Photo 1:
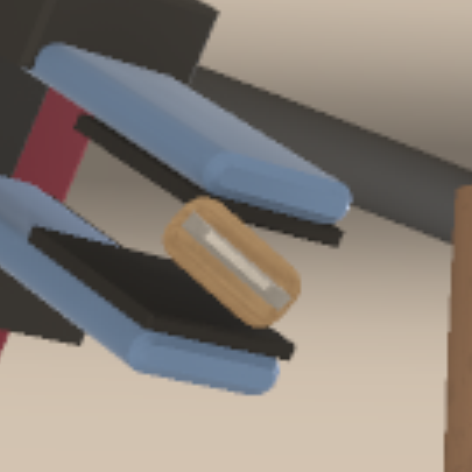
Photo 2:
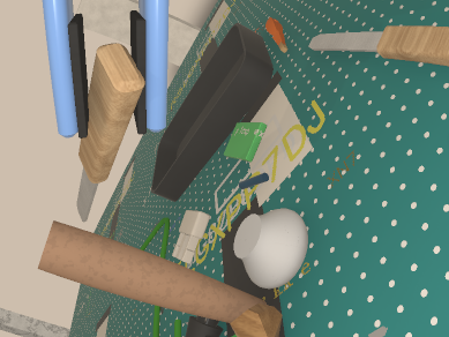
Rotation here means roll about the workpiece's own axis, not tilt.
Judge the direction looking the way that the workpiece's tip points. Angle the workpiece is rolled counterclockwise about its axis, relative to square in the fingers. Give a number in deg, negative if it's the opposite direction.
20

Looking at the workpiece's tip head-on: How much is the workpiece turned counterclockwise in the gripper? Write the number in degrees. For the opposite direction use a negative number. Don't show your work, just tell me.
-20
